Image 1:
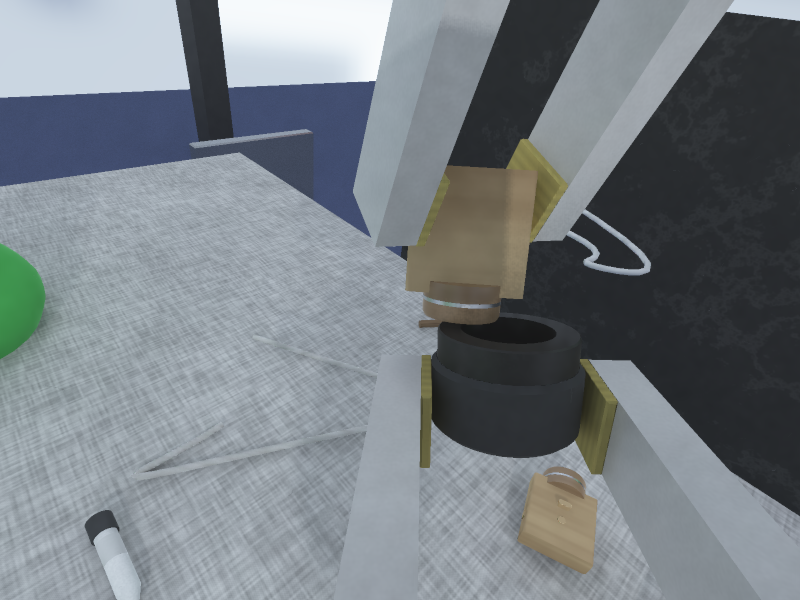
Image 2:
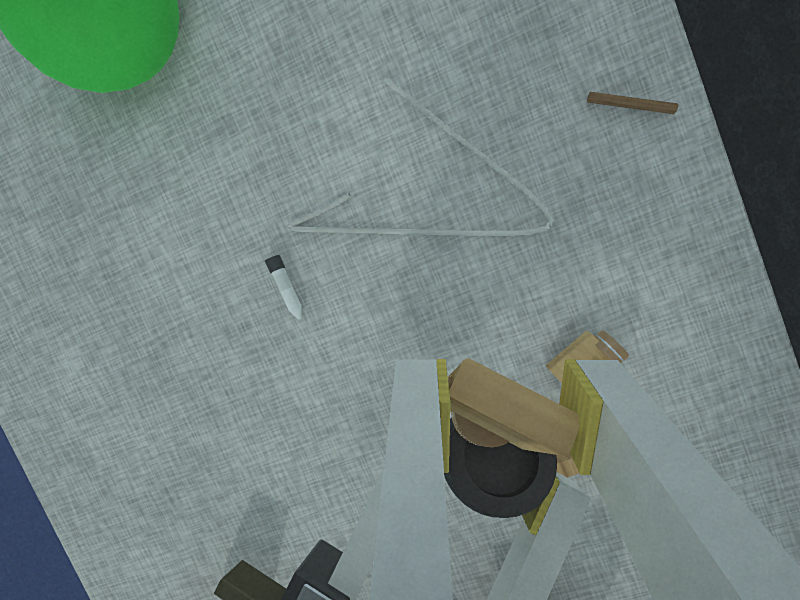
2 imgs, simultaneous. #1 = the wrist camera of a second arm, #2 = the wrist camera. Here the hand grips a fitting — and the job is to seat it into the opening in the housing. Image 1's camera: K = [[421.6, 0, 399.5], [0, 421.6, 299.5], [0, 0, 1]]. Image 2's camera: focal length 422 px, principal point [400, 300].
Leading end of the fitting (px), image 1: [460, 315]
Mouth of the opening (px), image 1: [507, 328]
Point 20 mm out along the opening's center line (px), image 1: [512, 246]
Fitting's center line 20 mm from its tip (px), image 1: [467, 239]
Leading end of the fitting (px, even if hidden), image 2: [482, 411]
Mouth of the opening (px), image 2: [501, 457]
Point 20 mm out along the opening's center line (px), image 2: [515, 462]
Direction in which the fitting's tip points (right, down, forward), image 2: [-0.01, 0.29, 0.96]
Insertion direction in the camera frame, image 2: [0.05, 0.29, 0.95]
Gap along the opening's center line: 0.7 mm
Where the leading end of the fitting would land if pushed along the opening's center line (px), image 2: [482, 412]
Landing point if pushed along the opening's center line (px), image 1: [459, 317]
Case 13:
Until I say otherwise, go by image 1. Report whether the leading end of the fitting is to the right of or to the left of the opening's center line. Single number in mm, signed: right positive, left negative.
-11.9
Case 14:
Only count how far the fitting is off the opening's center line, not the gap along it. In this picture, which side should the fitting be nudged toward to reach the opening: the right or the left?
It should be nudged toward the right.
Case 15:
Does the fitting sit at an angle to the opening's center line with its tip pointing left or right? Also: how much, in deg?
3° left
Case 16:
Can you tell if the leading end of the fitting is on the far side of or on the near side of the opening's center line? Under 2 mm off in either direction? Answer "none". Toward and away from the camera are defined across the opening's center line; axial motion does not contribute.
Far side
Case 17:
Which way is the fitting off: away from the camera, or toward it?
away
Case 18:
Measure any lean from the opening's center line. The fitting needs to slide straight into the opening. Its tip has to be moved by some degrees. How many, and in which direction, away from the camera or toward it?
2 degrees, away from the camera.
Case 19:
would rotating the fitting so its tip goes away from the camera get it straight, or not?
yes
